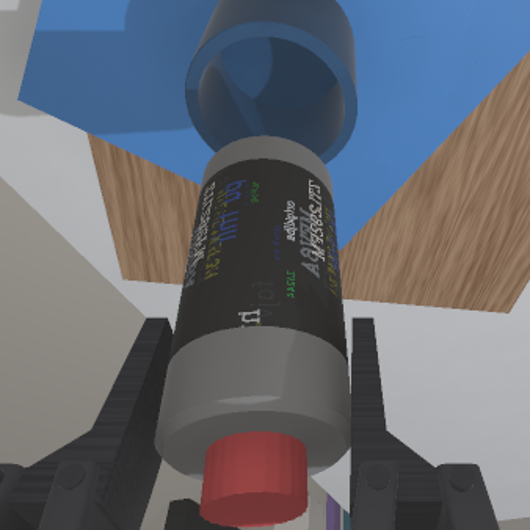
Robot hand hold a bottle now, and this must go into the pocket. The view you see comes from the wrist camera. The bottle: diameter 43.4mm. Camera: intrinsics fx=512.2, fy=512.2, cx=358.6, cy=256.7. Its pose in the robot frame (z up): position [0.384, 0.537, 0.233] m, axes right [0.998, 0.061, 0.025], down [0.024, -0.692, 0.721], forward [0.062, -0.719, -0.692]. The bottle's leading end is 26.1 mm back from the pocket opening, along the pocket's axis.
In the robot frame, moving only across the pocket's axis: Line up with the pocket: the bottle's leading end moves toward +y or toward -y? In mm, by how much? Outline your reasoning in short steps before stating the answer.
Move to the right ≈ -3.0 mm, along [0.98, -0.20, 0.00]
Move further from the camera ≈ -14.2 mm, along [-0.20, -0.98, 0.00]
y: -3.0 × -0.2 + -14.2 × -0.98 = 14.5 mm
Final answer: +y, 14.5 mm
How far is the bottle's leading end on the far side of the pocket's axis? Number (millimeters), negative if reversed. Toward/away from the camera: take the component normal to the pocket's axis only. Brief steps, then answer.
Leading end at (268, 186), pocket at (272, 108)
Gap along the axis ≈ 26.1 mm
Pushed straight in, it lands at (275, 143)
Its miss has a component of 33.3 px further from the camera
Scale that way ≈ 2.35 px/mm
Offset = 33.3 / 2.35 = 14.2 mm
Final answer: 14.2
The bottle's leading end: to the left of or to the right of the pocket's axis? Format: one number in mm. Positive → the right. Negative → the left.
3.0
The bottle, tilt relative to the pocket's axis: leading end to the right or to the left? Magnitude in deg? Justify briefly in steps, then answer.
Leading end at (268, 186)
50 mm back along its center line: (263, 301)
If it were straight, that would be at (251, 300)
The difference has a component of 12.7 px to the right
At about 3.69 px/mm, that's 12.7 / 3.69 = 3.4 mm
Its back end leans asin(3.4 / 50) = 4° that way, so its leading end points to the left
Final answer: Left, 4 deg
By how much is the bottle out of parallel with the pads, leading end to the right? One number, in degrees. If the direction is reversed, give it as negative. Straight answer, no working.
-5
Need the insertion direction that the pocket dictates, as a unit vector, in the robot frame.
[0.00, 0.00, -1.00]
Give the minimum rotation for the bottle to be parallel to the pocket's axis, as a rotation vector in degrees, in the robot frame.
[-1, -4, 0]
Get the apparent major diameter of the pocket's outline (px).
149 px
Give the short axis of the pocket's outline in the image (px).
127 px
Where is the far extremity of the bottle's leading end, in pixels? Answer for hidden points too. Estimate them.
(261, 227)
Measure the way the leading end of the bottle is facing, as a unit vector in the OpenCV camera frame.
[-0.09, -0.73, 0.68]
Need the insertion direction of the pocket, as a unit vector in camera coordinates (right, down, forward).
[-0.03, -0.72, 0.69]
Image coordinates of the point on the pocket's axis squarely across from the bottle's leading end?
(265, 151)
